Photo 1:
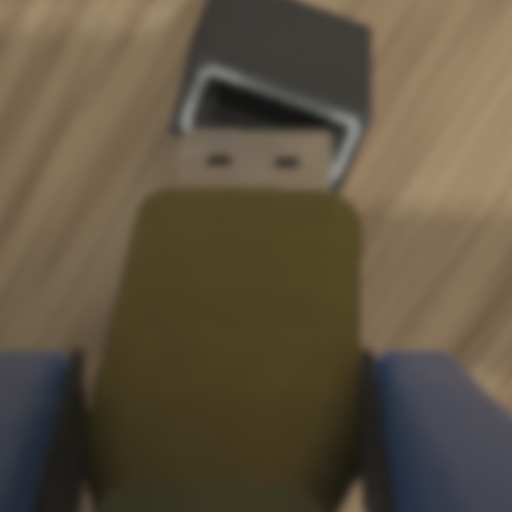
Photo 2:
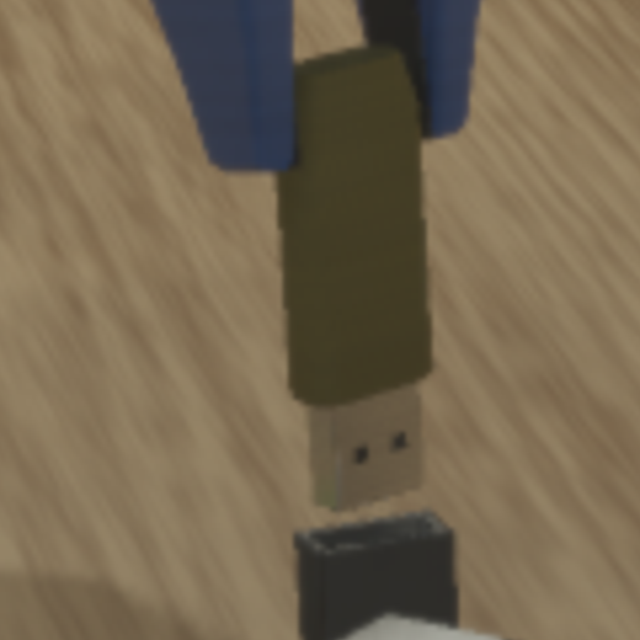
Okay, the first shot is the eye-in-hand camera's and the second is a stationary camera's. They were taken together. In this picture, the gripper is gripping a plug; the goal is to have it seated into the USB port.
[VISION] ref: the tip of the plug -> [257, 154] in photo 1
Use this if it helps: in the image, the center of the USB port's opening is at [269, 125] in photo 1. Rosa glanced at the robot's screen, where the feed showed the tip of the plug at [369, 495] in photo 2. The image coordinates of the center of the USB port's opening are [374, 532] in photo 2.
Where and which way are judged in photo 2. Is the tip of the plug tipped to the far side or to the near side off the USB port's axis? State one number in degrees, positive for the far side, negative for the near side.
-1
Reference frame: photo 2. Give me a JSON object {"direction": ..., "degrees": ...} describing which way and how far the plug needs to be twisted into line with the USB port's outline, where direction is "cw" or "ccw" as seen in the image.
{"direction": "cw", "degrees": 21}
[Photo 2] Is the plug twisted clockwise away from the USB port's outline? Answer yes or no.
No
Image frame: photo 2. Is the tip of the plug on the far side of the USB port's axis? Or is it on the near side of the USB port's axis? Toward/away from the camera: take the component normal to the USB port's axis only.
near side
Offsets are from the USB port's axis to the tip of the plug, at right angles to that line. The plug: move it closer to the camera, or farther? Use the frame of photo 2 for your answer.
Farther
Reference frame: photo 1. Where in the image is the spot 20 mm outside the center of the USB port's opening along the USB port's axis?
[254, 250]
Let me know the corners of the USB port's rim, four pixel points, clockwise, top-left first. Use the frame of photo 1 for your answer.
[208, 72], [353, 125], [329, 177], [187, 126]
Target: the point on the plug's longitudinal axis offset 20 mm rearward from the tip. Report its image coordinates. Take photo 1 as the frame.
[241, 282]
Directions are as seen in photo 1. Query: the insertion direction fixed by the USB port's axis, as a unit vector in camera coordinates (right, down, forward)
[0.06, -0.54, 0.84]
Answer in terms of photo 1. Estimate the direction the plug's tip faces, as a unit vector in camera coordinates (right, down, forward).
[0.06, -0.52, 0.85]
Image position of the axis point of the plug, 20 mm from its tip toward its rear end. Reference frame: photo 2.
[357, 312]
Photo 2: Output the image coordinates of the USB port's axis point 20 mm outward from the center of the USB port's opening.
[364, 351]
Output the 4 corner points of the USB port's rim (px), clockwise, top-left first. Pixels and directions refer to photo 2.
[308, 534], [422, 515], [440, 530], [325, 549]
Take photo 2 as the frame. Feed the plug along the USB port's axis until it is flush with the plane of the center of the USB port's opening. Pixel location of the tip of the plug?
[371, 535]
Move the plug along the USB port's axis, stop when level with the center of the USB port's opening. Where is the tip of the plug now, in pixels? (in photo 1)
[261, 129]
